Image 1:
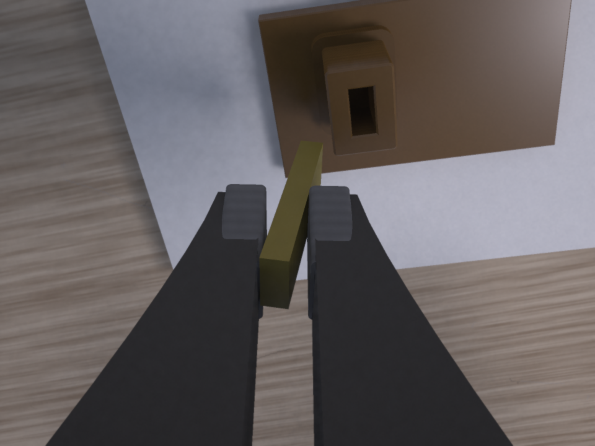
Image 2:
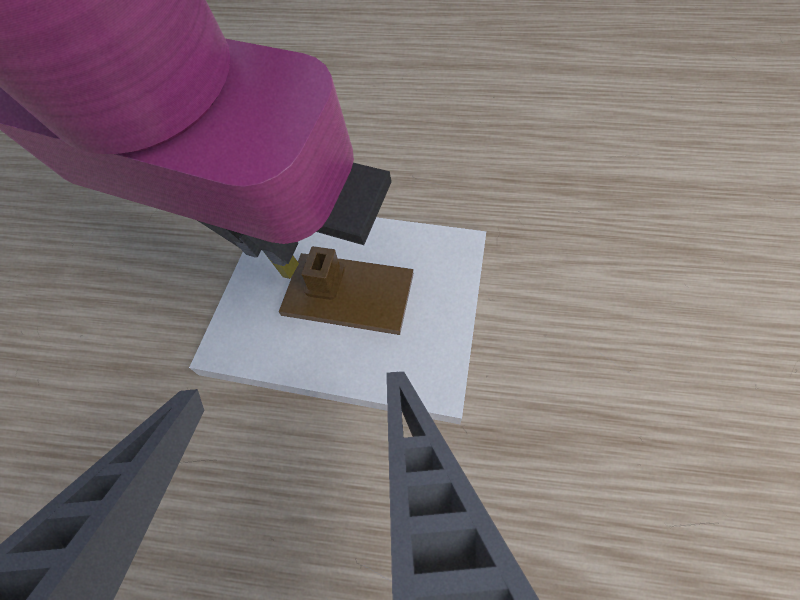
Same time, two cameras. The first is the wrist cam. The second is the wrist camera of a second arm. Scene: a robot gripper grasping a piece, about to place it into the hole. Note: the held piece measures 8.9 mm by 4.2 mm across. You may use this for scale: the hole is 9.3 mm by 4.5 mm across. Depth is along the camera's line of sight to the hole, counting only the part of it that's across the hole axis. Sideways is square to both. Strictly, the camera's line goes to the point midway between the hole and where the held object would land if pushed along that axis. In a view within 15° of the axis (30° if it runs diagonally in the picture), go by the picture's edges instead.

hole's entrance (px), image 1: (362, 112)
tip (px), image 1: (311, 162)
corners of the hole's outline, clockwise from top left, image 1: (348, 90), (373, 86), (376, 133), (352, 136)
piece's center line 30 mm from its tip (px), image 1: (281, 260)
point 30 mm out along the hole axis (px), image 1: (383, 197)
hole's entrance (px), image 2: (318, 261)
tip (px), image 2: (290, 270)
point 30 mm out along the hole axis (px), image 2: (303, 219)
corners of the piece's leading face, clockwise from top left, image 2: (291, 262), (299, 263), (290, 279), (282, 277)
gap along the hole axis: 1.6 mm
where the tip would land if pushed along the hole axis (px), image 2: (291, 272)
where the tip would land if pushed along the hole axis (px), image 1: (310, 158)
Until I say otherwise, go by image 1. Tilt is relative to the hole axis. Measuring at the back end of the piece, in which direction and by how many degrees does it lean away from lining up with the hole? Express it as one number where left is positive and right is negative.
+10°
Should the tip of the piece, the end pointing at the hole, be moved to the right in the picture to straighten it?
No
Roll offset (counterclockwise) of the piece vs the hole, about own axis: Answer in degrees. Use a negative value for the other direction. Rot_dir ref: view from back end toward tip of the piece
-9
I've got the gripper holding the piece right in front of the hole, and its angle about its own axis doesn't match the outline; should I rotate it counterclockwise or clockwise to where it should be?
Rotate it 9° counterclockwise.
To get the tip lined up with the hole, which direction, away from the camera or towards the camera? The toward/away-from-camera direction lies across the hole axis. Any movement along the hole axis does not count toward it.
towards
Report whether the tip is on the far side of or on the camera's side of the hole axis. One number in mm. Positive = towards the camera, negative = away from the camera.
-7.9
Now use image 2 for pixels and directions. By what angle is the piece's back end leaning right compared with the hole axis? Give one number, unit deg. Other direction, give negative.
-8
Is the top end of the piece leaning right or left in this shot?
Left.
